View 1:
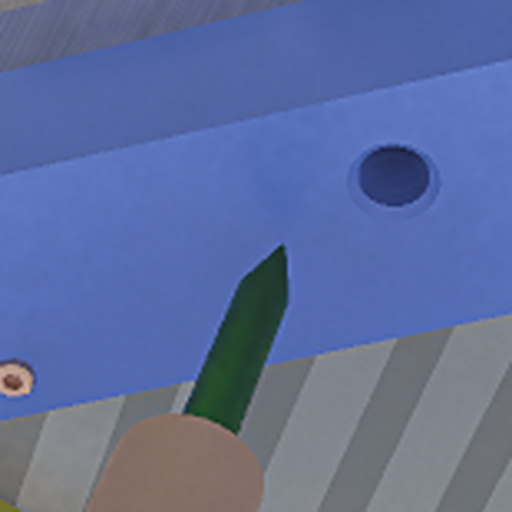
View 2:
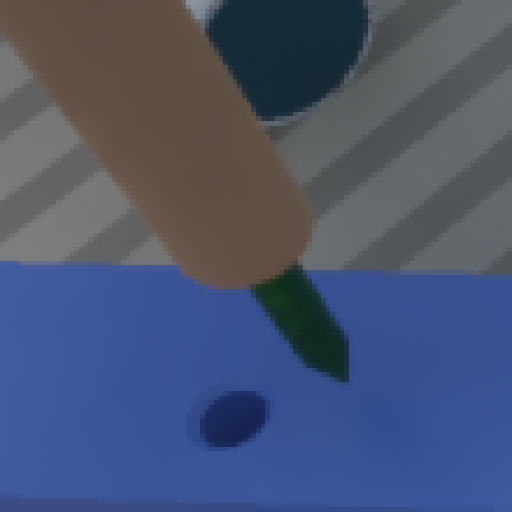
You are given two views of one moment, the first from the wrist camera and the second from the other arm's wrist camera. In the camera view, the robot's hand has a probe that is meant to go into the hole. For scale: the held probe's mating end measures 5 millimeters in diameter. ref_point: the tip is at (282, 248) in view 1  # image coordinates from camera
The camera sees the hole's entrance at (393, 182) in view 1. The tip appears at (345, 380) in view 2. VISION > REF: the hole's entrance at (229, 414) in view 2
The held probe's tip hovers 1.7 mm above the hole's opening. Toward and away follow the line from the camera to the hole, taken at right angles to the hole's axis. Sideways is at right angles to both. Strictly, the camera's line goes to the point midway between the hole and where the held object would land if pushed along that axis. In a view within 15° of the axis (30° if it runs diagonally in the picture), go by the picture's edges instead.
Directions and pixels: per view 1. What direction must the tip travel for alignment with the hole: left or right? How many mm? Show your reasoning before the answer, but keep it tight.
Tip at (282, 248), hole at (393, 182)
Gap along the axis ≈ 1.7 mm
Pushed straight in, it lands at (283, 237)
Its miss has a component of 104.4 px left
Scale that way ≈ 10.31 px/mm
Offset = 104.4 / 10.31 = 10.1 mm
Final answer: 10.1 mm right
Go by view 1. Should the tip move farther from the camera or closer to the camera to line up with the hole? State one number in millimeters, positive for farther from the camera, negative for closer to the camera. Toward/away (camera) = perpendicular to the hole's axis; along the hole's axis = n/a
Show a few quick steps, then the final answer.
View 1: tip at (282, 248), hole at (393, 182)
View 2: tip at (345, 380), hole at (229, 414)
Let g be the gap along the axis, d the offset away from view 1's camera, and s the offset to the right in view 1
s ≈ -10.1 mm
In view 1 it looks 6.7 mm out along the axis: 0.56 g + 0.83 d + 0.05 s = 6.7
In view 2 it looks 10.3 mm across the axis (right is positive): 0.95 d - 0.31 s = 10.3
Solving: g = 1.7 mm, d = 7.5 mm
Final answer: -7.5
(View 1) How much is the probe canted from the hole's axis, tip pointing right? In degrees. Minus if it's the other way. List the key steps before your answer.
Tip at (282, 248)
30 mm back along its center line: (194, 462)
If it were straight, that would be at (251, 470)
The difference has a component of 58.0 px left
At about 12.5 px/mm, that's 58.0 / 12.5 = 4.6 mm
Its rear end leans asin(4.6 / 30) = 9° that way, so its tip points right
Final answer: 9
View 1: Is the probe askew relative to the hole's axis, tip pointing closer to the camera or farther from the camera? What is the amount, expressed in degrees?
0 deg
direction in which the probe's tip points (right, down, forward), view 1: [0.15, -0.42, 0.90]
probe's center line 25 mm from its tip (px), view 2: (266, 264)
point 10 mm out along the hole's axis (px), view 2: (182, 366)
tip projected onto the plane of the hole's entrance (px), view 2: (352, 388)
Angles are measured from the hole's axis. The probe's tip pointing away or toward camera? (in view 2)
away
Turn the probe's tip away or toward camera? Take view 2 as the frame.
toward
